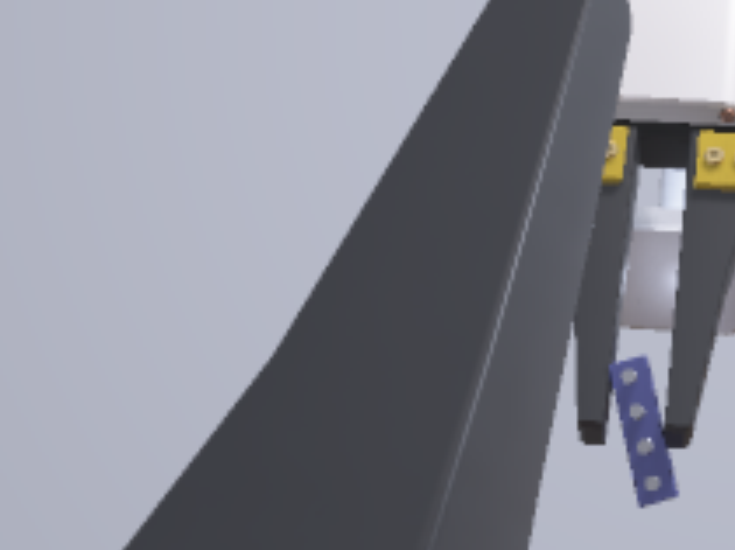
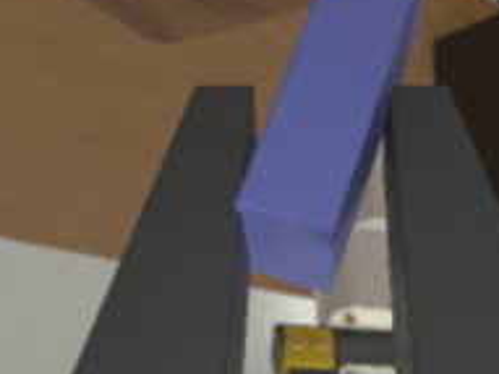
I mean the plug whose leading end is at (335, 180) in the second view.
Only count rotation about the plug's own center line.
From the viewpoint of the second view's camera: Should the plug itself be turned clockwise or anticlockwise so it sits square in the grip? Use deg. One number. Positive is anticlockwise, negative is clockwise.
18
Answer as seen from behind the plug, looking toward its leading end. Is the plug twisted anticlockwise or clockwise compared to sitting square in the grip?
Clockwise
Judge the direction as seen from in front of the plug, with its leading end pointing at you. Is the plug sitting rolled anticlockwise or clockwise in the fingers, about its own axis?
Anticlockwise
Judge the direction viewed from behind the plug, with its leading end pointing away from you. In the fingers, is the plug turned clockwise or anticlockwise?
Clockwise
